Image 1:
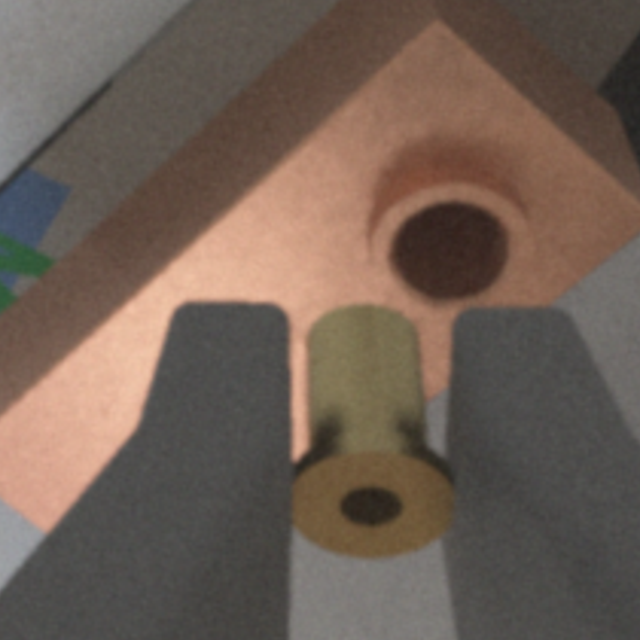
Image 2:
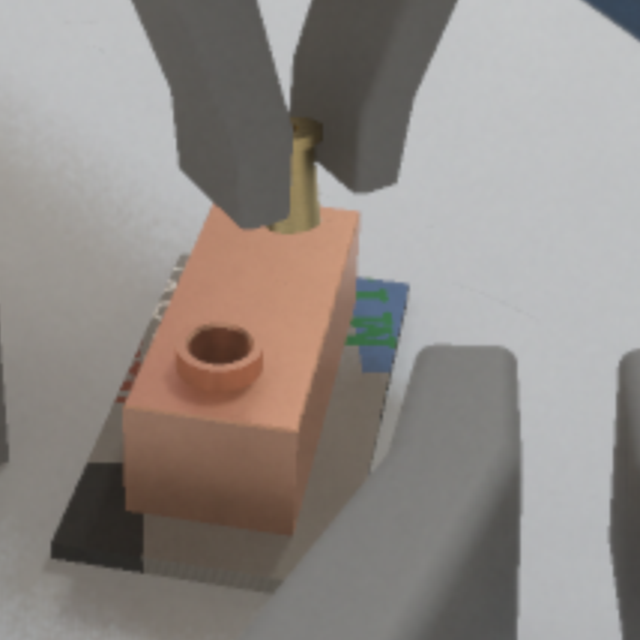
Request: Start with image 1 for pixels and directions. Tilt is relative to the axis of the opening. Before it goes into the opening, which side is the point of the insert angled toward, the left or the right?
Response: It's angled toward the right.
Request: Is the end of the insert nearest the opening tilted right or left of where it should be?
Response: right
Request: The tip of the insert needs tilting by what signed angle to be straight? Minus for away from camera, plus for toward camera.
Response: -13°
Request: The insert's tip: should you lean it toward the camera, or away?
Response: away
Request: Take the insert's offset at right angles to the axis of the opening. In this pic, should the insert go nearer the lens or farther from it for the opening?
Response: Farther
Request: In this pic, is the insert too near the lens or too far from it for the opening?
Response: Too near
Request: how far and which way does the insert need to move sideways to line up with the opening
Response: 9 mm right
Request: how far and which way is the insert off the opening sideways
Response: 9 mm left
